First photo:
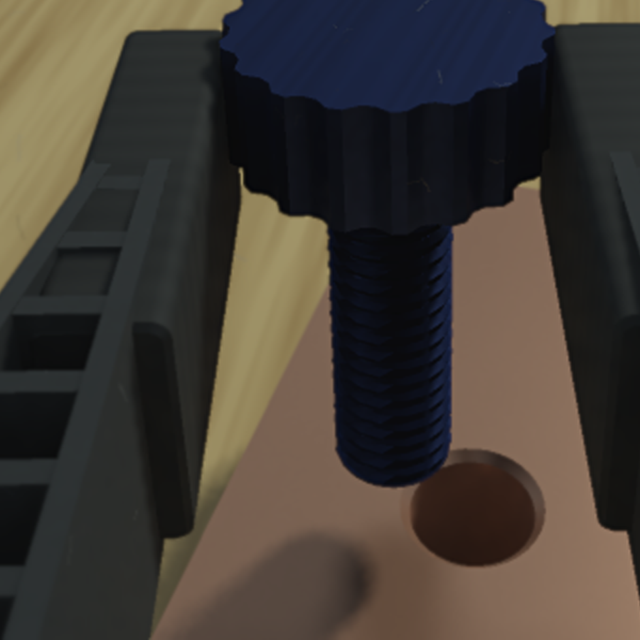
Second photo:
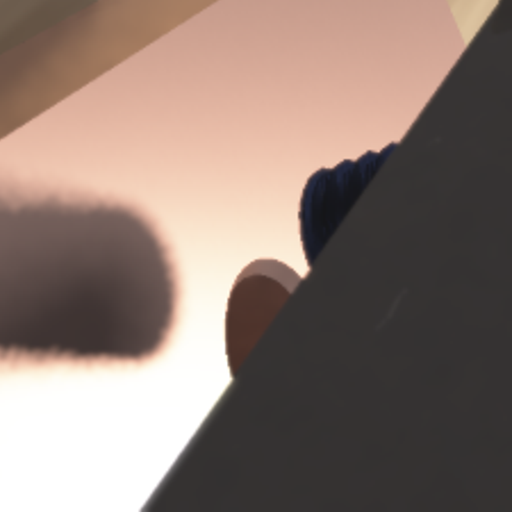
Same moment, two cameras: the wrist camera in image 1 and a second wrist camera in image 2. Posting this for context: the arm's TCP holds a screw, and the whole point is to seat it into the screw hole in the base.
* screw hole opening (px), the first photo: [472, 505]
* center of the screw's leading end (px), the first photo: [393, 446]
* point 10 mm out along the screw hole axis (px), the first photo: [474, 437]
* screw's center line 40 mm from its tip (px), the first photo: [388, 110]
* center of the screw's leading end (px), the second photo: [339, 246]
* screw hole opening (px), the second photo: [284, 356]
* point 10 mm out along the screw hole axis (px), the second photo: [400, 319]
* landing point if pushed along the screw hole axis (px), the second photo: [226, 284]
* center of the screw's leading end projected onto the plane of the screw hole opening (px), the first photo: [394, 510]
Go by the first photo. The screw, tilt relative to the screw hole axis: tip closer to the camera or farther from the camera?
closer
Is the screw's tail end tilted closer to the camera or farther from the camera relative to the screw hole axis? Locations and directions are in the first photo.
farther
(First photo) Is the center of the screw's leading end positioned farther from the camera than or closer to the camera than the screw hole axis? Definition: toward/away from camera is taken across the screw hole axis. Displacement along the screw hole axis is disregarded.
closer
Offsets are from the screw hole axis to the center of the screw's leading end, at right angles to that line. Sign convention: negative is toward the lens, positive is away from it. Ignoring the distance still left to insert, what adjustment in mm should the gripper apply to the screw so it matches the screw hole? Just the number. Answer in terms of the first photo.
0.8
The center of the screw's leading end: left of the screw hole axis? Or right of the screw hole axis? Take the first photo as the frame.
left
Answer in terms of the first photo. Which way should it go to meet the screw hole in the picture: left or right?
Right
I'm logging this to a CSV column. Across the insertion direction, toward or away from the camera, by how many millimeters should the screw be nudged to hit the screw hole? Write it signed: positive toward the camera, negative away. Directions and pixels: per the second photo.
-5.1
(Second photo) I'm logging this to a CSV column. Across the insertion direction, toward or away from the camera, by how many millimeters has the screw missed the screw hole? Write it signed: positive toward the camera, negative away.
5.1
